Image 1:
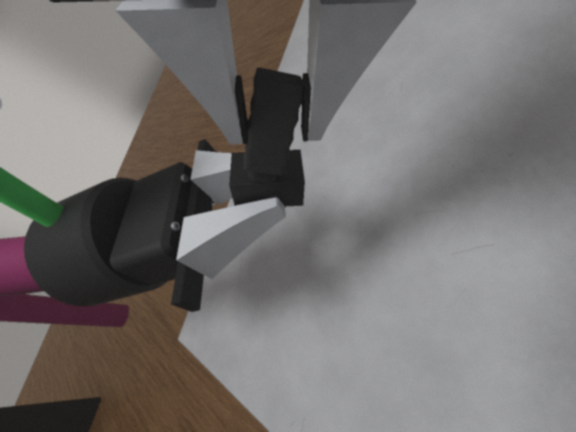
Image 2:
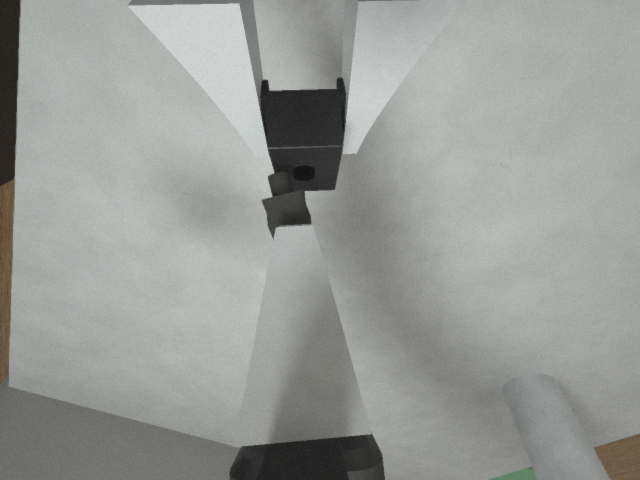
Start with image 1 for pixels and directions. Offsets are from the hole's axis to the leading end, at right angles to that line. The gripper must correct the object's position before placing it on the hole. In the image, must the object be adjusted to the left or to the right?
To the right

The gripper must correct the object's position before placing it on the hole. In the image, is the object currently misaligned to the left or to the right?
To the left

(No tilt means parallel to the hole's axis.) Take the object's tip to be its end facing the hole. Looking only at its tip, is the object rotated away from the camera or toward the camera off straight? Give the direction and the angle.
Toward the camera, 11°

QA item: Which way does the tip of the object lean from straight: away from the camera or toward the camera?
The tip leans 11° toward the camera.

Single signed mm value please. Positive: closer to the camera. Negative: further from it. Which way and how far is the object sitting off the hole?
8.4

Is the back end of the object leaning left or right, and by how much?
Right, 14°
